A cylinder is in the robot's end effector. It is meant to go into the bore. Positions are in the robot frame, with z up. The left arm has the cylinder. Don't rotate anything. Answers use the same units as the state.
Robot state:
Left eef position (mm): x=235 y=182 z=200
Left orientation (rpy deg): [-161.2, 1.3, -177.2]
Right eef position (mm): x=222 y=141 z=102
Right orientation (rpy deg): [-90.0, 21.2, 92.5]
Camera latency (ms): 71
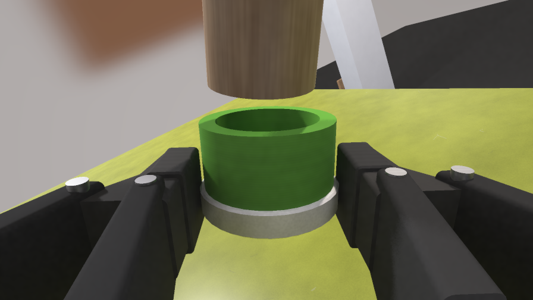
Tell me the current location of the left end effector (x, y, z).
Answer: x=235 y=182 z=200
